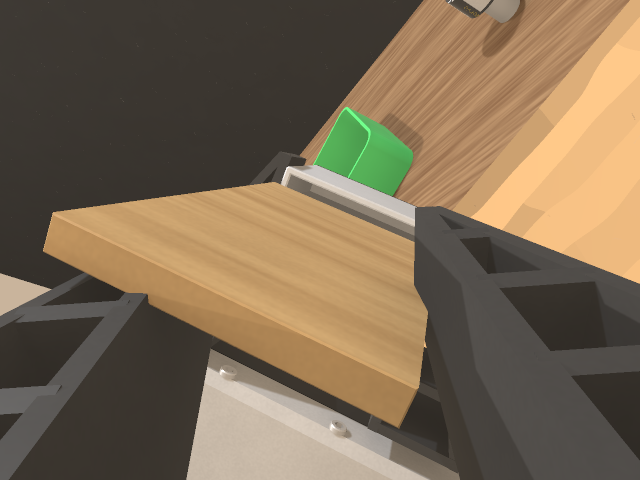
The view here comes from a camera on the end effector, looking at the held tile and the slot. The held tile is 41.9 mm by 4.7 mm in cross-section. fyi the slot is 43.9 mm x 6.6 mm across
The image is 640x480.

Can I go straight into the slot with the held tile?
Yes. It's lined up and straight, so push it straight in.
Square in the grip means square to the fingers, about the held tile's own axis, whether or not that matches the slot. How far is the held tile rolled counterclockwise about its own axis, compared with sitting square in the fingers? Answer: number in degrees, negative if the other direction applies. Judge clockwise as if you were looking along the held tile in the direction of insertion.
-26
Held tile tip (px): (349, 224)
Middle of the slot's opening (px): (360, 217)
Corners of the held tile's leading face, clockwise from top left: (274, 181), (435, 251), (427, 268), (268, 199)
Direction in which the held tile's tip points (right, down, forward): [0.24, -0.15, 0.96]
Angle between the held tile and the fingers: 24°
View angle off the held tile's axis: 13°
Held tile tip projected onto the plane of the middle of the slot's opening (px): (358, 218)
